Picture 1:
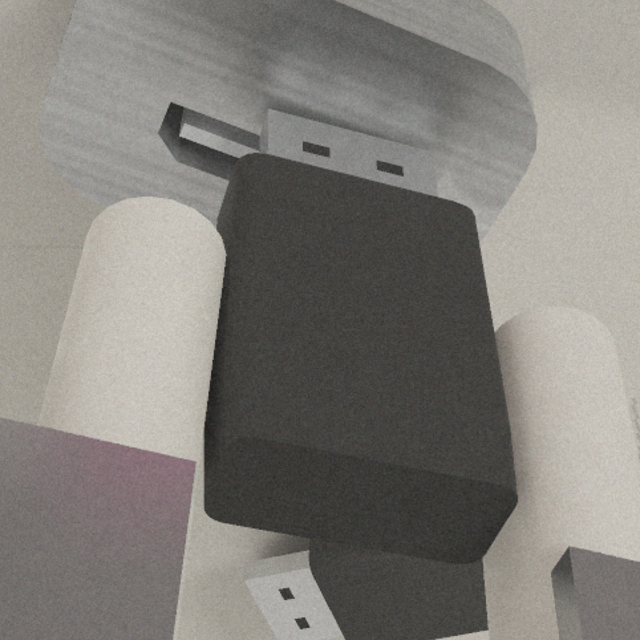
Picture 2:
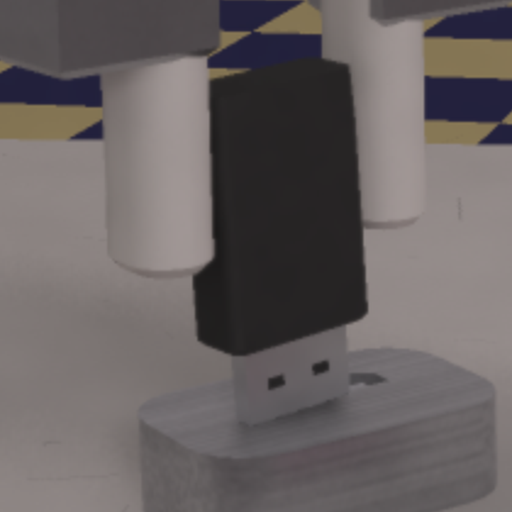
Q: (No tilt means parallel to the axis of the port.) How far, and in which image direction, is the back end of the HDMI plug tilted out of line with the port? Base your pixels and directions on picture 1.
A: 2° to the right

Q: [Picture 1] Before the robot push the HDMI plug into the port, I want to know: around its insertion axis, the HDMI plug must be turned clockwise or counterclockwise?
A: Clockwise

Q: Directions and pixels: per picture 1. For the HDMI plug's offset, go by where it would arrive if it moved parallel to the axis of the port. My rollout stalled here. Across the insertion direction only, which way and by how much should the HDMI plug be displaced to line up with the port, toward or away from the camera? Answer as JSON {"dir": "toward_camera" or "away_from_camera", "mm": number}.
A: {"dir": "away_from_camera", "mm": 2}

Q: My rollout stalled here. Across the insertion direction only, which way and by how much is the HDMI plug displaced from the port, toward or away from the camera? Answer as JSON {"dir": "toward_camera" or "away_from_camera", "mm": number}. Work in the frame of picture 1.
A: {"dir": "toward_camera", "mm": 2}

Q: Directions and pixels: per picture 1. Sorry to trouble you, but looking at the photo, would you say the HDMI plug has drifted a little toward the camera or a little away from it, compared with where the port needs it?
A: toward

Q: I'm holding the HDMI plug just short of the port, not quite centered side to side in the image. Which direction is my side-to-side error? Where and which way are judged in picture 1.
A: Rightward.

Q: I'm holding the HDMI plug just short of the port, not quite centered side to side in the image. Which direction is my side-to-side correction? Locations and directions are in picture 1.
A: Leftward.

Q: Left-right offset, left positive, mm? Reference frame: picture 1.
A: -8 mm
